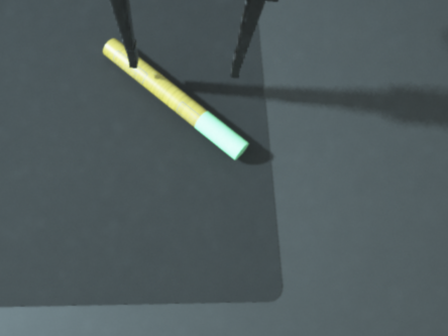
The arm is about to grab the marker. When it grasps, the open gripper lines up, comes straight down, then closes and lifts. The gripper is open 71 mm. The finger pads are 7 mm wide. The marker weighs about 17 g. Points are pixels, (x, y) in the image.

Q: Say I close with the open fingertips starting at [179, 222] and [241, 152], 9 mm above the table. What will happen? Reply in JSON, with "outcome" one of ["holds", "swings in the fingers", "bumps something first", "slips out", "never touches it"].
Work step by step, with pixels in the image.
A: Way in: a finger hits the marker at [243, 147].
Answer: {"outcome": "bumps something first"}
